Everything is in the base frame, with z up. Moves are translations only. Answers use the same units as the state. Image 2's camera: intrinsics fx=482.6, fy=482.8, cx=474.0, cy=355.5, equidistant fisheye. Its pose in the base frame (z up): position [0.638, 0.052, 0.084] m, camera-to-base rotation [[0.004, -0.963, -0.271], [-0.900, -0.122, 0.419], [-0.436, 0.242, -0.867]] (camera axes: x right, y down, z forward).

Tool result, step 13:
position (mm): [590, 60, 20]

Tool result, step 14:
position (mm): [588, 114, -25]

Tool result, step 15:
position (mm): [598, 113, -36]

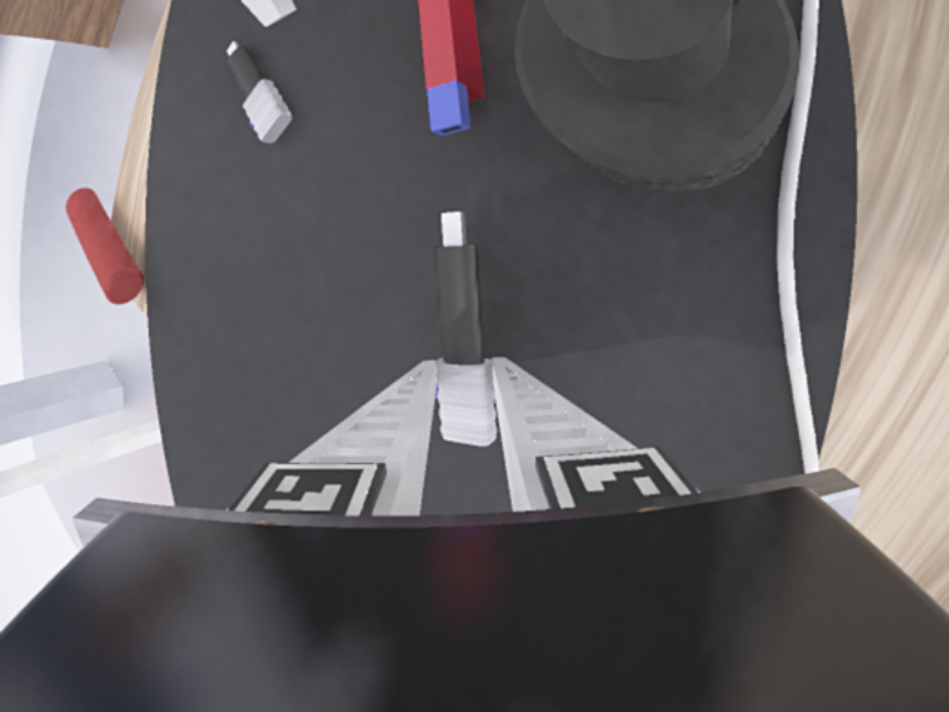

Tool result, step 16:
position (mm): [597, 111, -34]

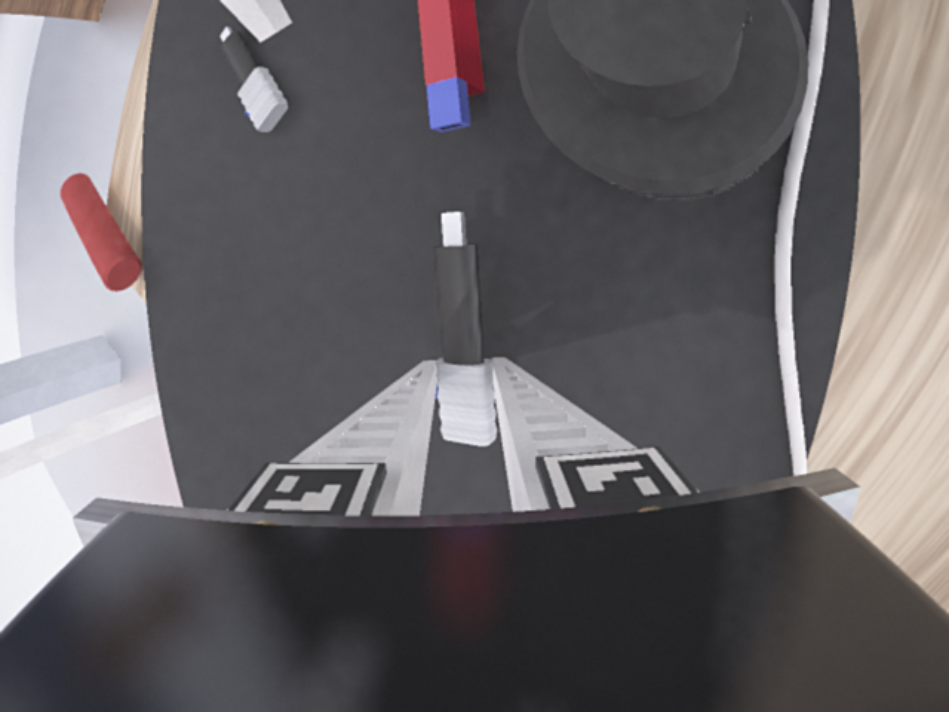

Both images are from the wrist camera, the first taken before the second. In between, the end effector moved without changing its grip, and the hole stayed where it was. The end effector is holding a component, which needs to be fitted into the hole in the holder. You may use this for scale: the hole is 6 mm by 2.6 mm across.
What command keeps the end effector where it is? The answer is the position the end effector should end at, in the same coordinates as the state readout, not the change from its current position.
[597, 111, -34]
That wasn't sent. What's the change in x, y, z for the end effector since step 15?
[-1, -2, 2]
